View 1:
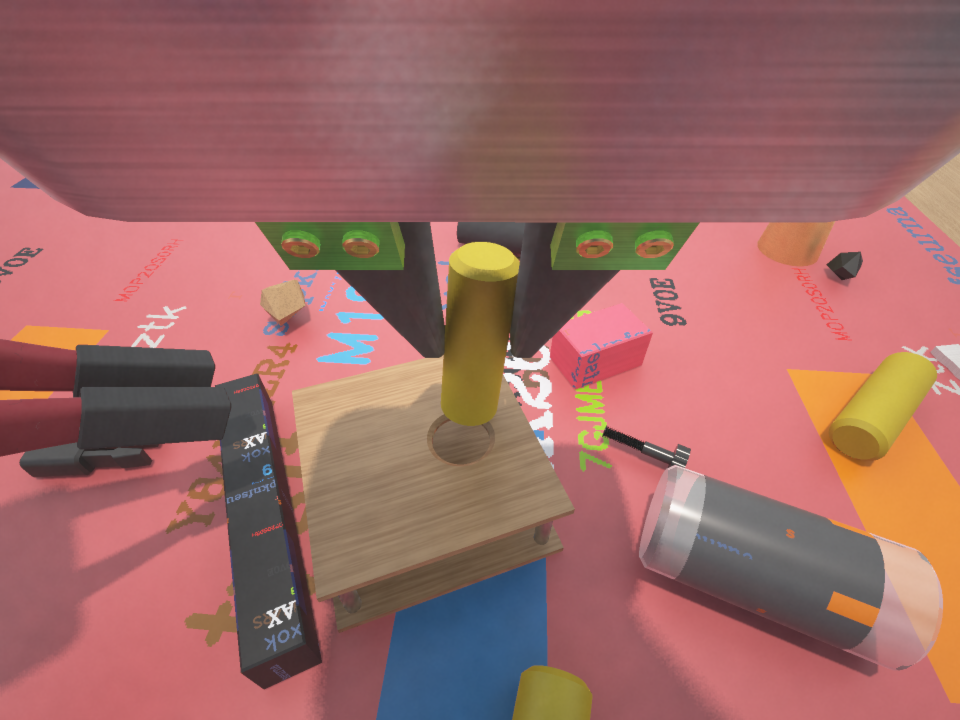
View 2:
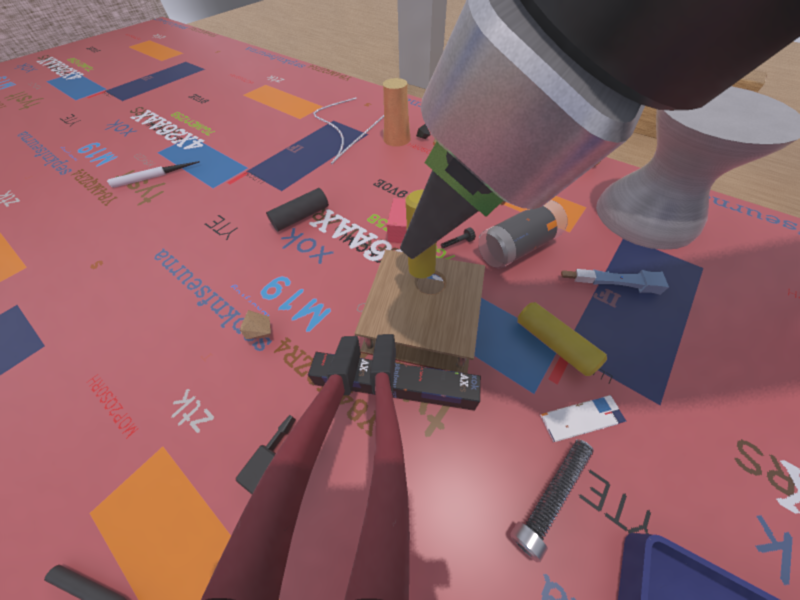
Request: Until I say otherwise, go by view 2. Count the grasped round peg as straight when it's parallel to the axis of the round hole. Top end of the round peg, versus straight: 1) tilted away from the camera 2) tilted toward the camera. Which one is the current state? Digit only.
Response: 1

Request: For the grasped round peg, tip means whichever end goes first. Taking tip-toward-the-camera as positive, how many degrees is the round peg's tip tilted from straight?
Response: 7 degrees

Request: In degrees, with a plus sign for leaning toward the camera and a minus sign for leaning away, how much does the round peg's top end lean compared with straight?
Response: -7°

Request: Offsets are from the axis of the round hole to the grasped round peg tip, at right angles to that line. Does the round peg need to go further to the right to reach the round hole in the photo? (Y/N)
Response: Y

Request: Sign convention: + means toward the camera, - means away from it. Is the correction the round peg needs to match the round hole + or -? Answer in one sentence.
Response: The correction is +.

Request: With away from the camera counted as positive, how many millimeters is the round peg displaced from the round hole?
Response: 6.1 mm

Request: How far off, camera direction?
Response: 6.1 mm too far from the camera.
